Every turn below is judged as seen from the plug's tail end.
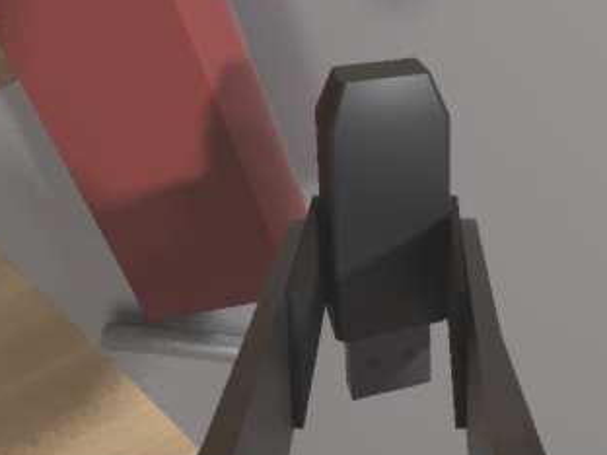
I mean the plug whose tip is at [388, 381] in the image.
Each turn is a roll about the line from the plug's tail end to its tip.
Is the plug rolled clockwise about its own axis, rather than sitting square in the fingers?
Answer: no
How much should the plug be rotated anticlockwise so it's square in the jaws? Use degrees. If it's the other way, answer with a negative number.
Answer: -17.2
